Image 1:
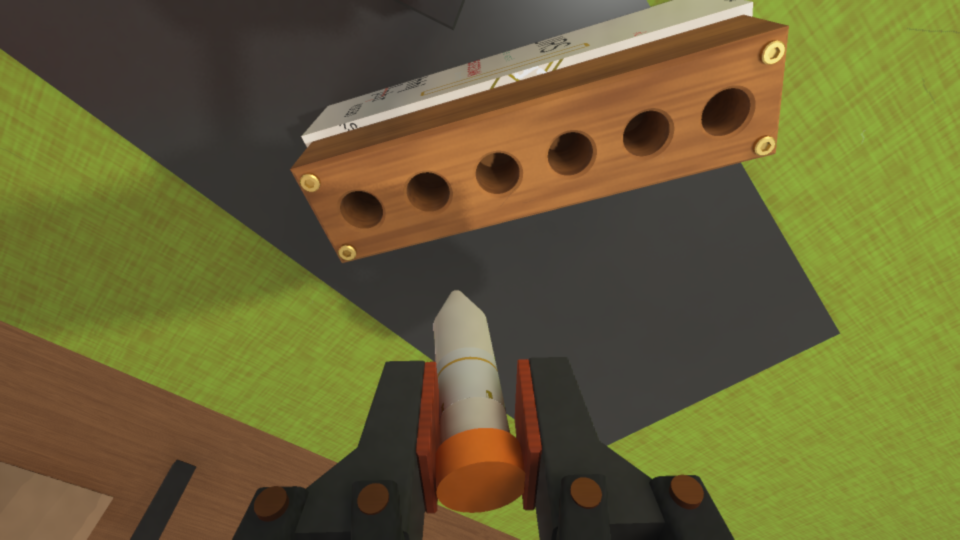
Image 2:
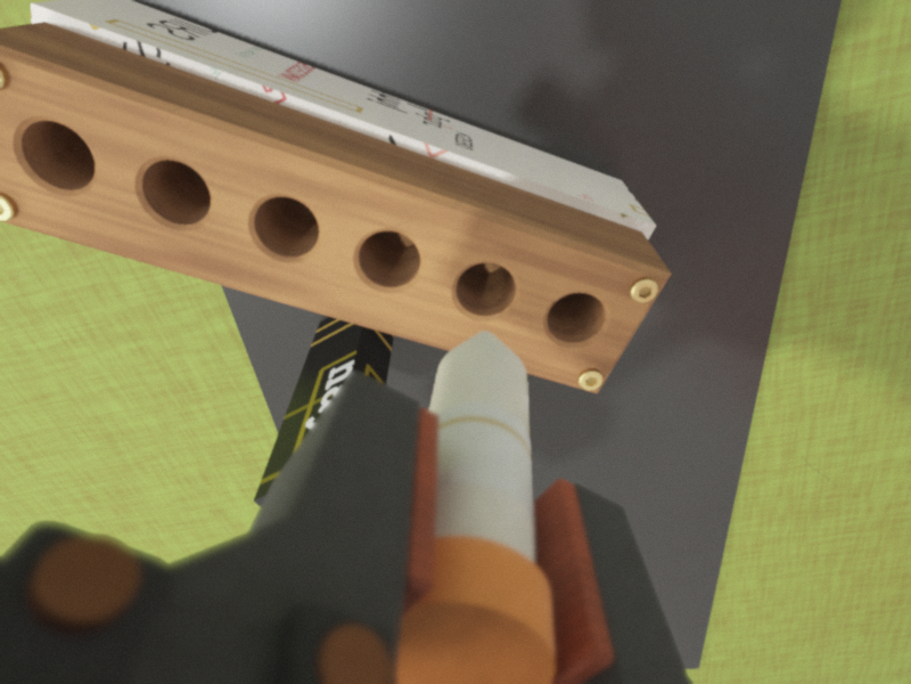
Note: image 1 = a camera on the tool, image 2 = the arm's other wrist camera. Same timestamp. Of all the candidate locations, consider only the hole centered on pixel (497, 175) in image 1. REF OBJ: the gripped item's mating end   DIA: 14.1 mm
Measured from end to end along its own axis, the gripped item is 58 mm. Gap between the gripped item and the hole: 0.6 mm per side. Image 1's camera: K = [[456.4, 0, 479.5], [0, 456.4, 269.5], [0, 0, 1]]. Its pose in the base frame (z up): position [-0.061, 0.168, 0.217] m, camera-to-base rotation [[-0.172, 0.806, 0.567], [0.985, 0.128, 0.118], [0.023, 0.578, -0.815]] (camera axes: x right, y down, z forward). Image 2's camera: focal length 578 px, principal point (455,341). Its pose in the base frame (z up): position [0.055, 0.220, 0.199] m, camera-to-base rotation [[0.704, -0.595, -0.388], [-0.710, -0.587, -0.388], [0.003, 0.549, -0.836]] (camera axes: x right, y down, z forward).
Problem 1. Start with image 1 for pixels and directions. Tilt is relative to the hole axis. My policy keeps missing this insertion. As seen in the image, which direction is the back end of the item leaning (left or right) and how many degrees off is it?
Right, 6 degrees
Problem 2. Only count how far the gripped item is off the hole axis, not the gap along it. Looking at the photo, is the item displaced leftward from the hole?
Yes
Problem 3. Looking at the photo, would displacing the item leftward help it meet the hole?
No
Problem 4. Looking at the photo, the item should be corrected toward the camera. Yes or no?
Yes
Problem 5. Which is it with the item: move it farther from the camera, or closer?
Move it closer to the camera, 16.8 mm.
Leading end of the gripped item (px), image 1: (456,295)
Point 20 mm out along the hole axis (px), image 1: (501,201)
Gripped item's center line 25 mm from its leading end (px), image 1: (464,358)
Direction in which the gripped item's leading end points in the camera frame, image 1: [-0.13, -0.57, 0.81]
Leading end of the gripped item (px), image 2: (485,339)
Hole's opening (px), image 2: (389,261)
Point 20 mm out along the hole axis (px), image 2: (380,302)
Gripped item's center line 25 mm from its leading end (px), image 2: (477,430)
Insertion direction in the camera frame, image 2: [0.00, -0.55, 0.84]
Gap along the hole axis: 44.4 mm
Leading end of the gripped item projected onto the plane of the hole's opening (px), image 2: (476,238)
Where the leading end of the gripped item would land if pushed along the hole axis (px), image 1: (458,219)
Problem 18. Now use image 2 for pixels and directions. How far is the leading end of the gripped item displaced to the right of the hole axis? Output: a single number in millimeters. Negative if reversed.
20.7
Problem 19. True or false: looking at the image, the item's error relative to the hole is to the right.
True
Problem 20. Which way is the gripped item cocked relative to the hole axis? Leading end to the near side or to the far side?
Far side
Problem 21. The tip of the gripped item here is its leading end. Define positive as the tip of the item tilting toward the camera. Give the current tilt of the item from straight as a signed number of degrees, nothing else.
-3
